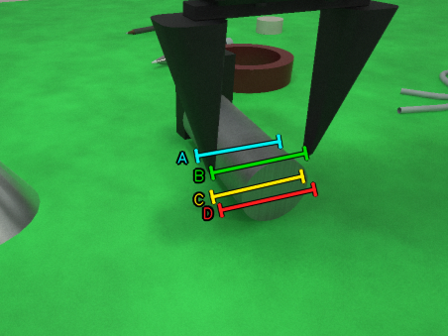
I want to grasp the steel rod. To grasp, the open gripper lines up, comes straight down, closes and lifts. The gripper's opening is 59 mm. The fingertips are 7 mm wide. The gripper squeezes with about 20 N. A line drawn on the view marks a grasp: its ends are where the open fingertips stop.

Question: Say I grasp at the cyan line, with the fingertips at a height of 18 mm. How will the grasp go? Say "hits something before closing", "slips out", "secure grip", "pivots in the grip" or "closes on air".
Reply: secure grip
